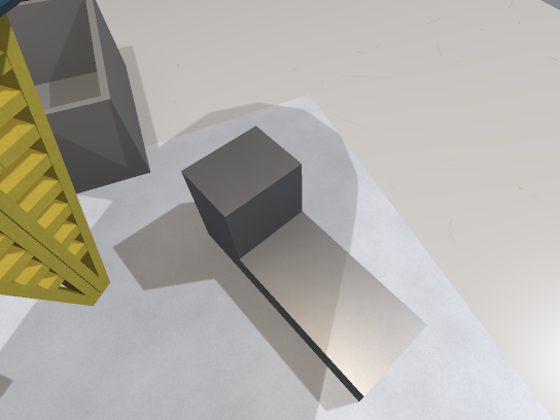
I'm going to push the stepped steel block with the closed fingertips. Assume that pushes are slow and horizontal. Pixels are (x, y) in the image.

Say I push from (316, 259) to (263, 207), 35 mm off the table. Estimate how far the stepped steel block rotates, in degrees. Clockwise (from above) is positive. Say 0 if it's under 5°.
0
